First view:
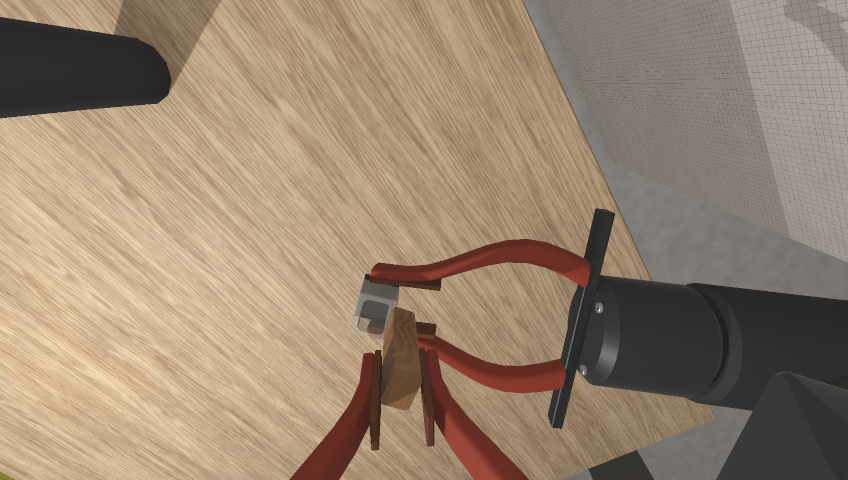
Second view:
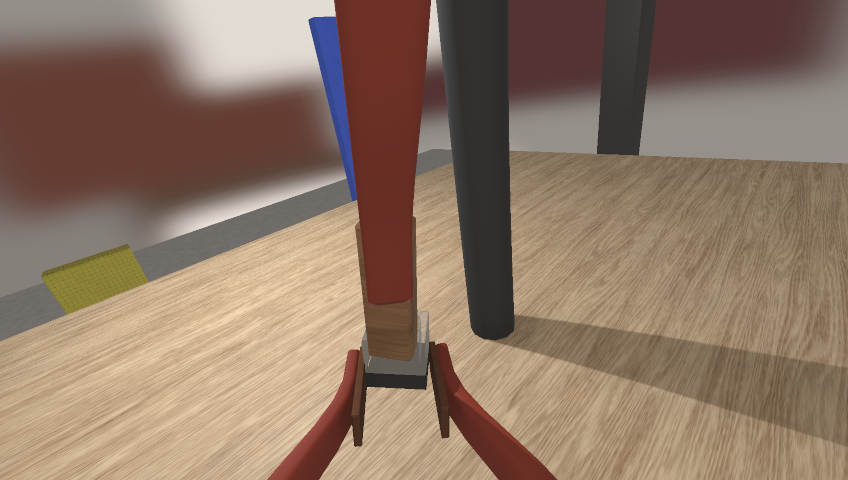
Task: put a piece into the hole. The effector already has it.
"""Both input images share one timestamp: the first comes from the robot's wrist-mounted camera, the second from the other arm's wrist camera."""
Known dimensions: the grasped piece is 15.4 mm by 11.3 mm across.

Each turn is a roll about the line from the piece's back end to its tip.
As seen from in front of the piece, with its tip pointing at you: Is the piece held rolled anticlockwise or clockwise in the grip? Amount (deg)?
Anticlockwise, 23 deg

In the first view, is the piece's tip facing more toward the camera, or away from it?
Away

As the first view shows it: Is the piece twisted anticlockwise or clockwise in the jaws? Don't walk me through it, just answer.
Clockwise

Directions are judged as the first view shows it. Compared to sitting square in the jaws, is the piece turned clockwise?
Yes
